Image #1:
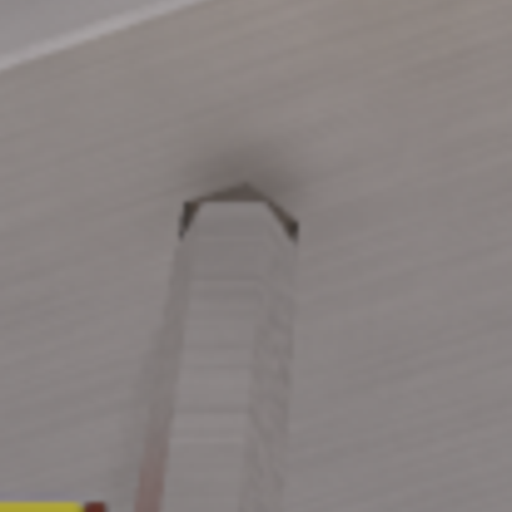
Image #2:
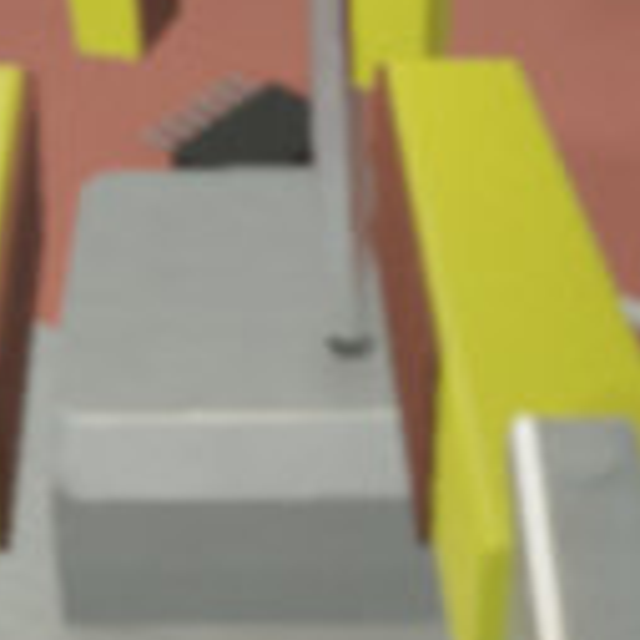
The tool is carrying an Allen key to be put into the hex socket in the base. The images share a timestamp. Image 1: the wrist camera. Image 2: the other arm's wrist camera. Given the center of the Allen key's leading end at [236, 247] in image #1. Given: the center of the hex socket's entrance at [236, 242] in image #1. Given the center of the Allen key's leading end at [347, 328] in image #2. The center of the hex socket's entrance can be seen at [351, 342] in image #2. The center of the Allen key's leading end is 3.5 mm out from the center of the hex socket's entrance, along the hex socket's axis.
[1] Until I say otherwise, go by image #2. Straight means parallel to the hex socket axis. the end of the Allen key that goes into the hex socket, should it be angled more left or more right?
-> left
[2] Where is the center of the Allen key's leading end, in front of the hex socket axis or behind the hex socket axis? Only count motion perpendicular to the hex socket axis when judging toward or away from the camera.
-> In front
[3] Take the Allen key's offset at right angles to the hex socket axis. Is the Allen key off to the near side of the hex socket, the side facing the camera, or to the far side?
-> near
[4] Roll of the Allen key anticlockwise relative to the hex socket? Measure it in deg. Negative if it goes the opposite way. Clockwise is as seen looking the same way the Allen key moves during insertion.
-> -19
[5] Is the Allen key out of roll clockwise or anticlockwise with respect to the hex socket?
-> Clockwise
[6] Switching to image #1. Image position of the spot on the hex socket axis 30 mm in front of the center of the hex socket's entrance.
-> [199, 464]
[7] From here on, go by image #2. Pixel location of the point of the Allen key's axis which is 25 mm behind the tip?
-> [341, 186]
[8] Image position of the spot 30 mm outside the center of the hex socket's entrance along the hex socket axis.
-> [350, 173]
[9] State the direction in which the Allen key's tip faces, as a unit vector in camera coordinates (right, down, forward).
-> [0.07, 0.89, 0.44]
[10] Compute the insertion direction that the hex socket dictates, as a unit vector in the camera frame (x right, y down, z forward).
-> [0.04, 0.89, 0.45]
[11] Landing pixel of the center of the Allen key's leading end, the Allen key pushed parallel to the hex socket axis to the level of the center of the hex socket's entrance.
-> [347, 347]
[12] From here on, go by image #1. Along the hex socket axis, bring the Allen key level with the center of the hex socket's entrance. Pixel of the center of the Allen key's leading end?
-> [240, 225]
